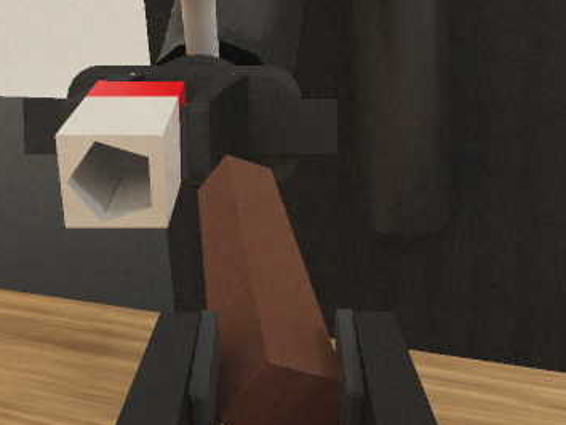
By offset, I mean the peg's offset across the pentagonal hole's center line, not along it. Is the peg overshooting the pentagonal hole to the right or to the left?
right

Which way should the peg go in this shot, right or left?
It should go left.

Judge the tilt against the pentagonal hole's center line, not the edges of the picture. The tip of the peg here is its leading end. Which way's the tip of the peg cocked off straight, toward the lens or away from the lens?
Away

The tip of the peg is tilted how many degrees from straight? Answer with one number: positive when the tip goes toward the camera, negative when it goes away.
-4°

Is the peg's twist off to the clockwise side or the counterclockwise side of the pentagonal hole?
clockwise

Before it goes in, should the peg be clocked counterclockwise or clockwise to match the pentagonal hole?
counterclockwise

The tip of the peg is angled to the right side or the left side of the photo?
It is angled to the left side.

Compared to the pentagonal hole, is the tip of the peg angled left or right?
Left.

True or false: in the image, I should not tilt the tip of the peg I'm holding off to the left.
True
